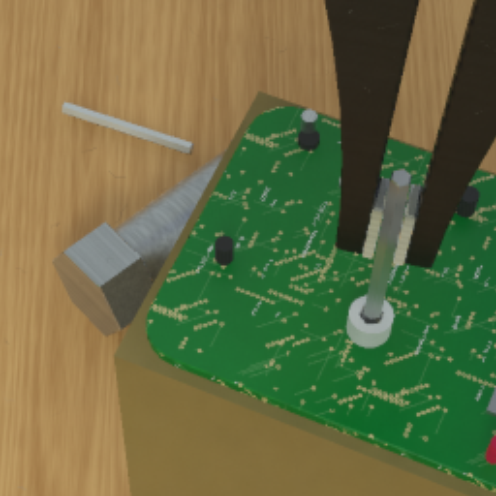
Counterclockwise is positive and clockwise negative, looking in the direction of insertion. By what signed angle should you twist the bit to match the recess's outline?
-10°
